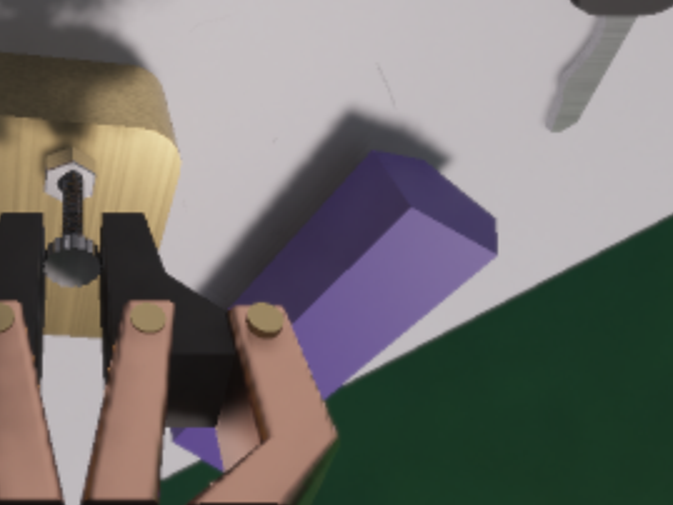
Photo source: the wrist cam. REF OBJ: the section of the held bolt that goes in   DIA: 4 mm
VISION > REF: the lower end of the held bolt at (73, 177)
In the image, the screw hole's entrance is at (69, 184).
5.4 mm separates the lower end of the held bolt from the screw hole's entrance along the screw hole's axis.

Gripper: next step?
Move the held bolt 0.7 mm to the left and 6.2 mm away from the viewer. Then guide it straight in.
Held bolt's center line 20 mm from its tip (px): (72, 250)
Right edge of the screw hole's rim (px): (82, 184)
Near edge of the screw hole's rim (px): (69, 174)
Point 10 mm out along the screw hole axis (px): (69, 216)
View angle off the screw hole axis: 40°
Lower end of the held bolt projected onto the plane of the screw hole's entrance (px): (73, 160)
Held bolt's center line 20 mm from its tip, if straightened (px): (73, 251)
